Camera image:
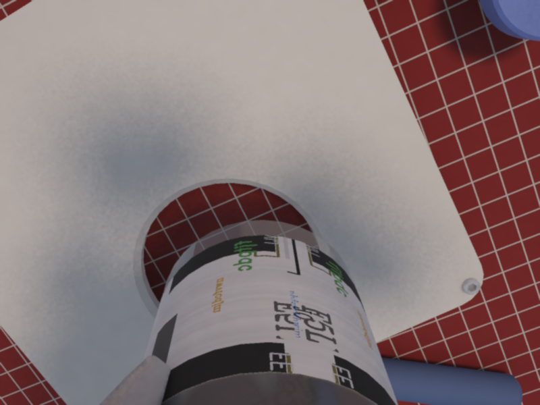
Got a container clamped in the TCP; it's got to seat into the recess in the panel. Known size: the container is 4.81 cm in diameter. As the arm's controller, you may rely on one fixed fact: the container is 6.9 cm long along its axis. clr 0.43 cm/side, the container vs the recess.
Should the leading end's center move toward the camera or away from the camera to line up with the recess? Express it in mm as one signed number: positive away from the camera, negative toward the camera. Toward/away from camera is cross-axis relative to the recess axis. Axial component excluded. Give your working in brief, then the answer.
Leading end at (260, 304), recess at (230, 271)
Gap along the axis ≈ 31.1 mm
Pushed straight in, it lands at (262, 250)
Its miss has a component of 23.5 px toward the camera
Scale that way ≈ 2.91 px/mm
Offset = 23.5 / 2.91 = 8.1 mm
Answer: +8.1
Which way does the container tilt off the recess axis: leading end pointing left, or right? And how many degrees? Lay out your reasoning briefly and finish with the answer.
Leading end at (260, 304)
30 mm back along its center line: (262, 386)
If it were straight, that would be at (257, 385)
The difference has a component of 5.4 px right
At about 5.03 px/mm, that's 5.4 / 5.03 = 1.1 mm
Its tail end leans asin(1.1 / 30) = 2° that way, so its leading end points left
Answer: left, 2 degrees
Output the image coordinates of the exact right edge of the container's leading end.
(346, 310)
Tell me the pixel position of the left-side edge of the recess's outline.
(139, 263)
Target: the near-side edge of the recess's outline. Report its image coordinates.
(238, 185)
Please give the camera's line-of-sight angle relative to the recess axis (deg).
28 degrees
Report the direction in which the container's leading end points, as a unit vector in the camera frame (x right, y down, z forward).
[-0.03, -0.36, 0.93]
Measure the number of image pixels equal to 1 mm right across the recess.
3.2
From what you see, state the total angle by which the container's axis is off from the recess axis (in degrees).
2 degrees
